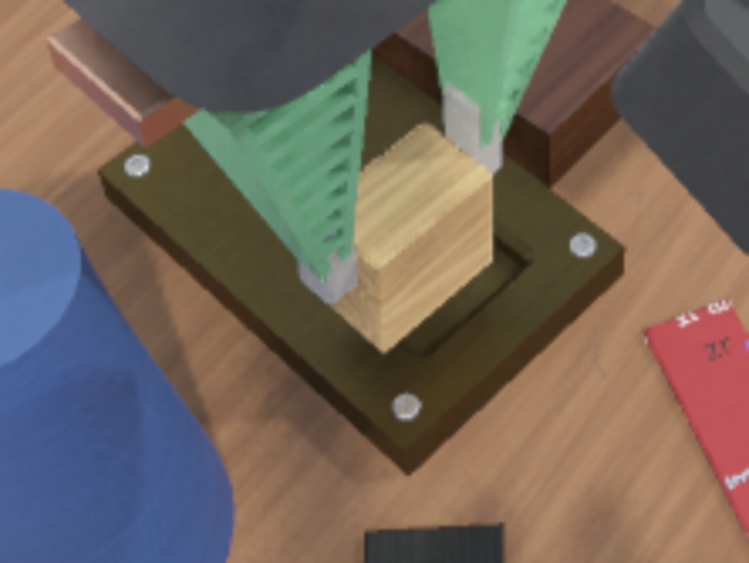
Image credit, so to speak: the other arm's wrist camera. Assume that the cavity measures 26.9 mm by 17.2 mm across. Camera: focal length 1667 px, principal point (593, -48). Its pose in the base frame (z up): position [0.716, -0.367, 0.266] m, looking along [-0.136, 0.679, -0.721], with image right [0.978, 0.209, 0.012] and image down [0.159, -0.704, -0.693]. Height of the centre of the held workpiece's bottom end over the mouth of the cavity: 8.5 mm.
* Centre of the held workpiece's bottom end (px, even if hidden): (407, 279)
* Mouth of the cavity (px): (442, 274)
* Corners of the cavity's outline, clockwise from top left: (353, 294), (461, 202), (528, 255), (420, 352)
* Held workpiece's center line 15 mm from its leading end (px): (404, 228)
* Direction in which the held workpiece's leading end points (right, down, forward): [-0.05, 0.70, 0.71]
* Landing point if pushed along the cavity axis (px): (410, 305)
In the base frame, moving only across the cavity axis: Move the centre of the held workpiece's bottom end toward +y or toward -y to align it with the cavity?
+y
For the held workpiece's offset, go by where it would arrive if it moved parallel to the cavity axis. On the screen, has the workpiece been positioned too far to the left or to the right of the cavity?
It has been positioned too far to the left.
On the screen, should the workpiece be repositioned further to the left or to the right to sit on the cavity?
It should be repositioned further to the right.
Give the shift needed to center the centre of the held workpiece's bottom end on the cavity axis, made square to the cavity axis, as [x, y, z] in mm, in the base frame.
[3.6, 7.4, 0.0]
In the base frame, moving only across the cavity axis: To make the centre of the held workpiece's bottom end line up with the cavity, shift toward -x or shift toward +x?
+x
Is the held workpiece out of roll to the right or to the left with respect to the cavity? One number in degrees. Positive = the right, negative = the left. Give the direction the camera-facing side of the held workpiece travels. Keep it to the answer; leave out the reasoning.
0
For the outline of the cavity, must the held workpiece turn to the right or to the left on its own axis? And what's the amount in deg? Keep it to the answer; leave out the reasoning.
0 degrees
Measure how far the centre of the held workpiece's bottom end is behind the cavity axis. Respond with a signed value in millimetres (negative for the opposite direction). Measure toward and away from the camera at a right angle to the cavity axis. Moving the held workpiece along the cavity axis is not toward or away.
-5.6
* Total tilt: 2 degrees
